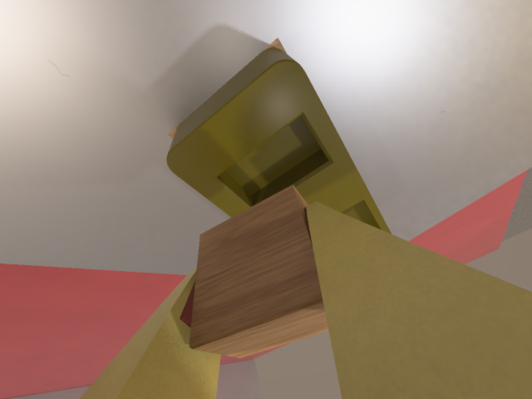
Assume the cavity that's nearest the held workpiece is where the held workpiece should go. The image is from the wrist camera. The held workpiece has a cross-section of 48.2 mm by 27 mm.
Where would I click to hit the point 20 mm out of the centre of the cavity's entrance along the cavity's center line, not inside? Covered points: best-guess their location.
(281, 193)
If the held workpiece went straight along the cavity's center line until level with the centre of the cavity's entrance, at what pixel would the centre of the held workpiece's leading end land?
(253, 186)
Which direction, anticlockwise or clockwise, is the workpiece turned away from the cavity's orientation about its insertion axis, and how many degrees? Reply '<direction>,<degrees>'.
clockwise,3
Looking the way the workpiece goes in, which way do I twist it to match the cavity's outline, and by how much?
Counterclockwise, 3°
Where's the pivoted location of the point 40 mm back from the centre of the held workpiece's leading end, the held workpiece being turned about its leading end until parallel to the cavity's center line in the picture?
(275, 312)
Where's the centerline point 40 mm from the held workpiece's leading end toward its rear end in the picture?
(272, 315)
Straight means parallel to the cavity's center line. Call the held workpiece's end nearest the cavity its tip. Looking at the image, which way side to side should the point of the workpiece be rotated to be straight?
Left
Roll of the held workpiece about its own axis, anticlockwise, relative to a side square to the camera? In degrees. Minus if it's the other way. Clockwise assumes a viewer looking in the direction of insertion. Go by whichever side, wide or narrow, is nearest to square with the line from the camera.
28
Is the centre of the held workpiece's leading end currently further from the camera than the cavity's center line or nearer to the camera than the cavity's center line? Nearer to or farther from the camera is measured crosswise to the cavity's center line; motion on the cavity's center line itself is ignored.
further
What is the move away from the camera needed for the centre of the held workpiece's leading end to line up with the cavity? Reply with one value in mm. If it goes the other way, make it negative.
-7.1
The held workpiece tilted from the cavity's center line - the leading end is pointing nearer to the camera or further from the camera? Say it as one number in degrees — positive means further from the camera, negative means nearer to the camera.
-4
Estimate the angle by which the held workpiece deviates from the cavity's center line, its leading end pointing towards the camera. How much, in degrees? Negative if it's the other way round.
4
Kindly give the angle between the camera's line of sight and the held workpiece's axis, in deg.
51°
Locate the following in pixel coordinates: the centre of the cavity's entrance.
(274, 170)
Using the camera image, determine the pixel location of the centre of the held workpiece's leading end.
(260, 225)
